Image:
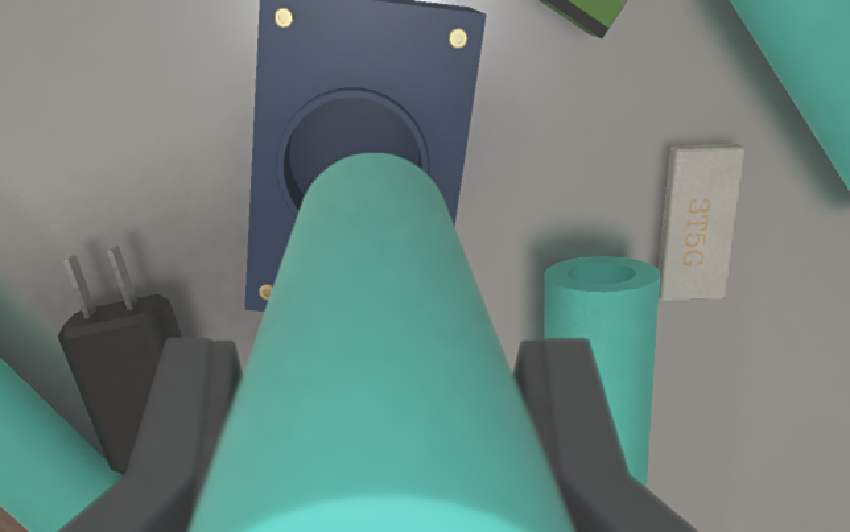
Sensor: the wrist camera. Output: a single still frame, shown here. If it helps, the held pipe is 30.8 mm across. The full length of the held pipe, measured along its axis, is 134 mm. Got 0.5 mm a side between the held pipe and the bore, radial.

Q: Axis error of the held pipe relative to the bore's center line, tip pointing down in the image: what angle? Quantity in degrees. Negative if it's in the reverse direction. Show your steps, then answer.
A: Tip at [373, 230]
50 mm back along its center line: [375, 306]
If it were straight, that would be at [372, 317]
The difference has a component of 11.4 px up in the image
At about 6.19 px/mm, that's 11.4 / 6.19 = 1.8 mm
Its rear end leans asin(1.8 / 50) = 2° that way, so its tip points down in the image
Answer: 2
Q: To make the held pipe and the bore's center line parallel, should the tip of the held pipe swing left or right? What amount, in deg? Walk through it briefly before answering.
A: Tip at [373, 230]
50 mm back along its center line: [375, 306]
If it were straight, that would be at [372, 317]
The difference has a component of 2.5 px right
At about 6.58 px/mm, that's 2.5 / 6.58 = 0.4 mm
Its rear end leans asin(0.4 / 50) = 0° that way
Answer: 0 deg
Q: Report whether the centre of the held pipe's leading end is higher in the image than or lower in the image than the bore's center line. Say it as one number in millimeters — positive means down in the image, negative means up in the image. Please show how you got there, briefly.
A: Tip at [373, 230], bore at [352, 169]
Gap along the axis ≈ 28.8 mm
Pushed straight in, it lands at [373, 197]
Its miss has a component of 27.4 px down in the image
Scale that way ≈ 4.33 px/mm
Offset = 27.4 / 4.33 = 6.3 mm
Answer: 6.3
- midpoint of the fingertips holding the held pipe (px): [377, 381]
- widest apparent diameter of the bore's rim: 140 px
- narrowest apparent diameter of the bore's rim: 137 px
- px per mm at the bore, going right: 4.3
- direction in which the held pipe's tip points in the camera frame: [-0.01, -0.39, 0.92]
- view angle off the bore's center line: 12 deg
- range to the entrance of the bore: 21.0 cm
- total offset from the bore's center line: 8.0 mm
